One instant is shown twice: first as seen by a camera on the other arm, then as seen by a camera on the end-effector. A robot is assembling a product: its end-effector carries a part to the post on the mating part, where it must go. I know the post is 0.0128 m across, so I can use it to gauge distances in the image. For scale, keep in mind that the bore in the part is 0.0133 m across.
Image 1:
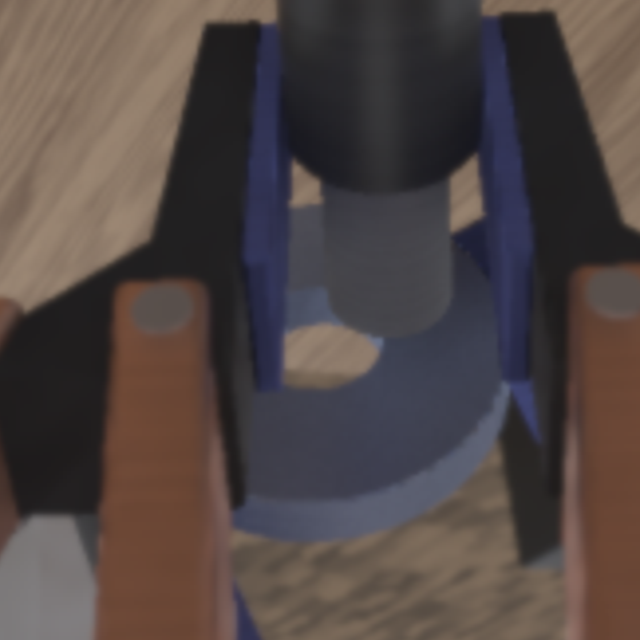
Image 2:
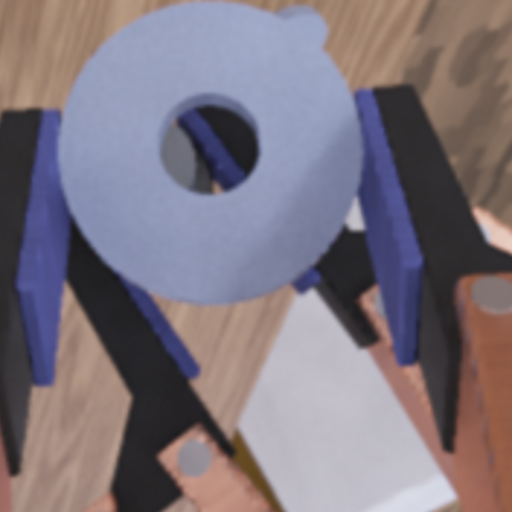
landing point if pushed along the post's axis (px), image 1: (317, 323)
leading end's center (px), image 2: (210, 153)
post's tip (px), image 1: (389, 292)

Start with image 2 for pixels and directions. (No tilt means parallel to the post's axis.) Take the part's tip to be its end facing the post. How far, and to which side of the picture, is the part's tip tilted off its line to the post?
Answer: 2.1° to the right

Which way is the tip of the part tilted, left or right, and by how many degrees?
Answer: Right, 2.1 degrees
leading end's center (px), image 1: (318, 336)
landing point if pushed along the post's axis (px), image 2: (209, 156)

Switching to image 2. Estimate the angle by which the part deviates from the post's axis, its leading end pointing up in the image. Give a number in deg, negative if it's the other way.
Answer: -2.7

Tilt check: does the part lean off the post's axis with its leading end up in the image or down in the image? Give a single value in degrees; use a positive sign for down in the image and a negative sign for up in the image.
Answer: 2.7
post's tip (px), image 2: (147, 163)
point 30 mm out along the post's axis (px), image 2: (139, 115)

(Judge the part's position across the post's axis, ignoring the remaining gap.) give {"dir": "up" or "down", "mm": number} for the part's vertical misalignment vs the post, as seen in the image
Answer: {"dir": "up", "mm": 1.0}

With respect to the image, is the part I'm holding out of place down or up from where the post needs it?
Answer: up
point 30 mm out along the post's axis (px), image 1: (396, 489)
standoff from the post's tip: 1.8 mm
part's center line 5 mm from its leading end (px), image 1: (320, 369)

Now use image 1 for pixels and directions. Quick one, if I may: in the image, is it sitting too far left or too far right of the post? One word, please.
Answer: left

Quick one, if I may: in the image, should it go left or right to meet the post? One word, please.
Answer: right
